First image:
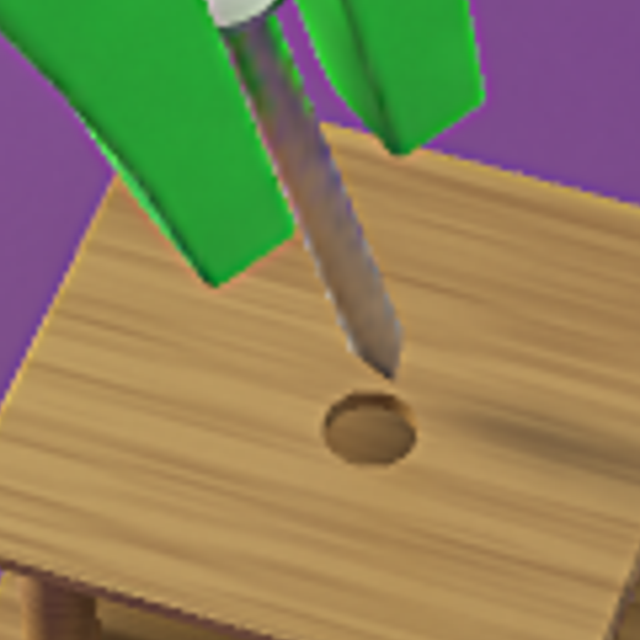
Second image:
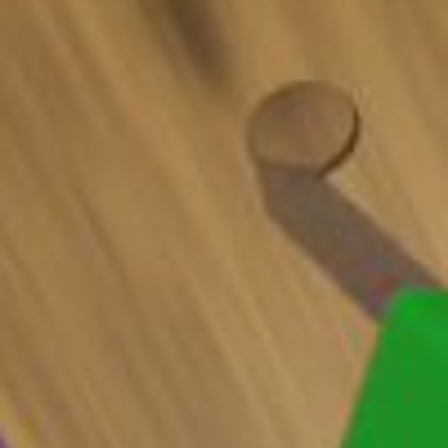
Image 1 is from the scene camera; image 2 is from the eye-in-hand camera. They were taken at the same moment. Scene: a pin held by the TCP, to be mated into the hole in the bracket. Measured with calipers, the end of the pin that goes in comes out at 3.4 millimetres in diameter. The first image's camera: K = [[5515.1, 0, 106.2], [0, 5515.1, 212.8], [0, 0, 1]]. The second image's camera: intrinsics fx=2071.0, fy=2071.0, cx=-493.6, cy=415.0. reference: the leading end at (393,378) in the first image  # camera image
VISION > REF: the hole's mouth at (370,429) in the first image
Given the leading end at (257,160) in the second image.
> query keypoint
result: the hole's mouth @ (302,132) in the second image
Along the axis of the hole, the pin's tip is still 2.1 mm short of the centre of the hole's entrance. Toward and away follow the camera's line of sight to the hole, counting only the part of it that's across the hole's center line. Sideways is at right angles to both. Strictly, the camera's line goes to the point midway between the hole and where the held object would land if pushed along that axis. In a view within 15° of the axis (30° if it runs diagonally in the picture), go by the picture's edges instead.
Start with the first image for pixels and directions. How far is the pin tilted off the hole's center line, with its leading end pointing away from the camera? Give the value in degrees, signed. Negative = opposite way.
+8

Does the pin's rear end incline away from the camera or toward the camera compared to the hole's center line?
Toward

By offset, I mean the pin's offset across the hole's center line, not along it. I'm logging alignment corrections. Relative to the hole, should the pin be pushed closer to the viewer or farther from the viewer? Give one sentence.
It should be pushed closer to the viewer.

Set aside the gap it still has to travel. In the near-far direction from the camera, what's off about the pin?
It's too far from the camera.

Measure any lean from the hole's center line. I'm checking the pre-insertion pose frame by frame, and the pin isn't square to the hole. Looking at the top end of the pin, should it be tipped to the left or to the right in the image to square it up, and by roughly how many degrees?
To the right, about 12°
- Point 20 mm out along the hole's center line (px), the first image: (372,224)
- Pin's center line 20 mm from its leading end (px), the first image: (325,214)
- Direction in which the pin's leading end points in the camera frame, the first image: [0.24, 0.51, 0.83]
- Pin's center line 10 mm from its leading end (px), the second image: (337,236)
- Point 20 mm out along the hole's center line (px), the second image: (376,283)
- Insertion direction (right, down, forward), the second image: [0.16, -0.47, 0.87]
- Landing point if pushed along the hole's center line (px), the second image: (251,146)
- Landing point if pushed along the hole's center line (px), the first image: (392,399)
